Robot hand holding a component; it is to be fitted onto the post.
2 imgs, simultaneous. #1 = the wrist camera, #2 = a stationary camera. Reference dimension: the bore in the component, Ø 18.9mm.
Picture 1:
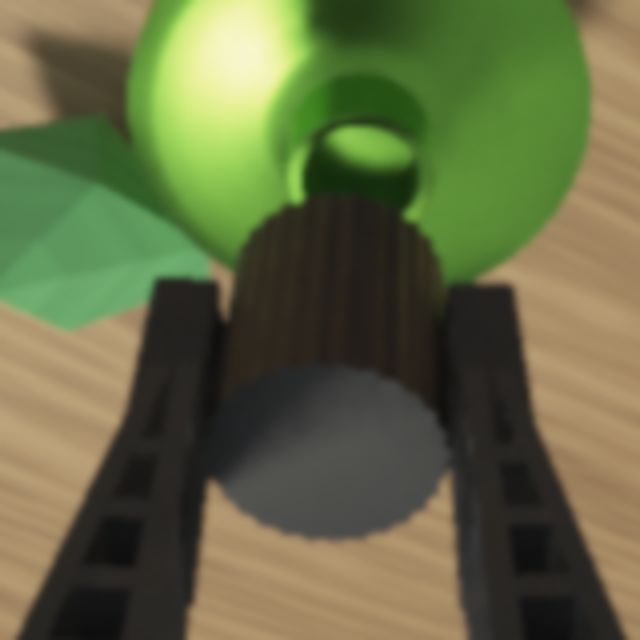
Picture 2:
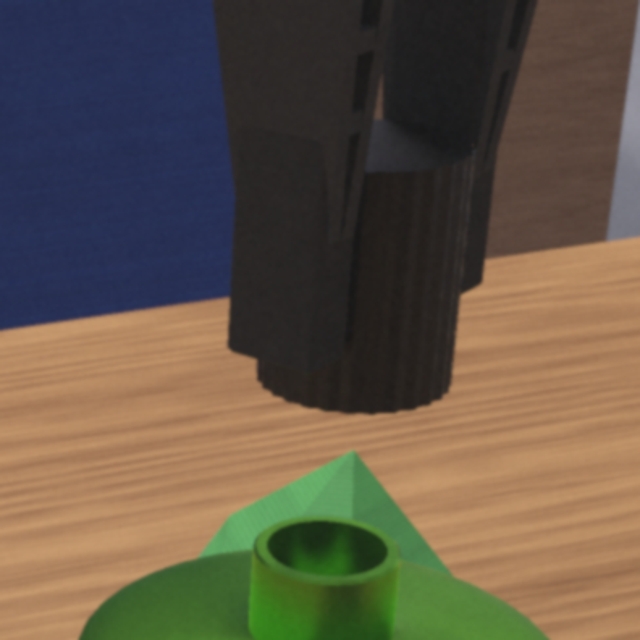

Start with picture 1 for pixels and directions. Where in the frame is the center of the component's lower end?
(339, 281)

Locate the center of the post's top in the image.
(359, 180)

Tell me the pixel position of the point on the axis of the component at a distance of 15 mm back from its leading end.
(332, 366)

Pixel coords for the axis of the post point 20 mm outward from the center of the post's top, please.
(359, 272)

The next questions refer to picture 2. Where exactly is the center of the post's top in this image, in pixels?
(327, 547)

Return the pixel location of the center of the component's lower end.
(352, 378)

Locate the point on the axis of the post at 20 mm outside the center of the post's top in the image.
(338, 401)

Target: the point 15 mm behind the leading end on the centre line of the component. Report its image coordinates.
(362, 259)

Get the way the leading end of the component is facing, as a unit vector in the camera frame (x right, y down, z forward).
[0.02, 0.89, 0.45]

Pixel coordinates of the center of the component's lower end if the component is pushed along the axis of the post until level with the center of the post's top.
(339, 542)

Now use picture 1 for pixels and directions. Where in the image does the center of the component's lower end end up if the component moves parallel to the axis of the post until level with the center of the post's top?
(341, 178)

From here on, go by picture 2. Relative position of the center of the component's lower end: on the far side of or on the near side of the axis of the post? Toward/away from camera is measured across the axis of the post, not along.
far side

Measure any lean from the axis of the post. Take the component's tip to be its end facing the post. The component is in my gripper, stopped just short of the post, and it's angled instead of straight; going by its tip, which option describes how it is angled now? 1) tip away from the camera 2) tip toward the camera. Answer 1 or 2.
2

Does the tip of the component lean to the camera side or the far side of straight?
It leans to the camera side, by 2°.

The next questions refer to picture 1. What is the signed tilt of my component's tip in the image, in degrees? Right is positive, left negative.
2°
